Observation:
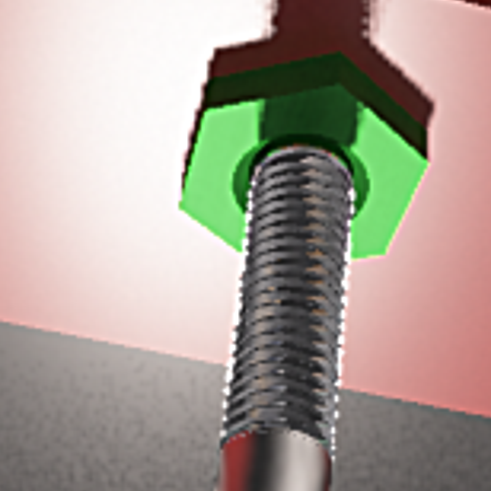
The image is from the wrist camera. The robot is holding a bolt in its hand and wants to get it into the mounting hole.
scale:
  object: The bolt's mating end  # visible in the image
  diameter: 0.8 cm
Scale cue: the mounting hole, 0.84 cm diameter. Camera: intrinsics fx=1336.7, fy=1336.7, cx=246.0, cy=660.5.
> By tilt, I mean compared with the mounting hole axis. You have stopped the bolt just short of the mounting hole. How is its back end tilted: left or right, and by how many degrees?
Left, 2.6°
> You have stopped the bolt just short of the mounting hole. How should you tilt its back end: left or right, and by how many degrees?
Right, 2.6°
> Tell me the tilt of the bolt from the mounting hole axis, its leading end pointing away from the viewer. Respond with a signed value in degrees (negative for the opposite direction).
0.8
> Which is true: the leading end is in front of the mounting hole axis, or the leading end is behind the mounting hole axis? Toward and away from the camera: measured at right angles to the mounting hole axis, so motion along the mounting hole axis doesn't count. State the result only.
in front
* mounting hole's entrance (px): (300, 187)
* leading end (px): (302, 183)
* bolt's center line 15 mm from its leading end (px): (287, 334)
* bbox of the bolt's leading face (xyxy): [253, 143, 352, 220]
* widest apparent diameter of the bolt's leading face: 100 px
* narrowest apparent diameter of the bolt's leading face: 77 px
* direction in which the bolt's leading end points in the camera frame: [0.09, -0.89, 0.45]
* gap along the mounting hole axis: 2.6 mm
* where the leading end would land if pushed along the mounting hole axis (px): (303, 158)
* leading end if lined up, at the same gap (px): (299, 211)
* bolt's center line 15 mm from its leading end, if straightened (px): (297, 337)
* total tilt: 2.7°
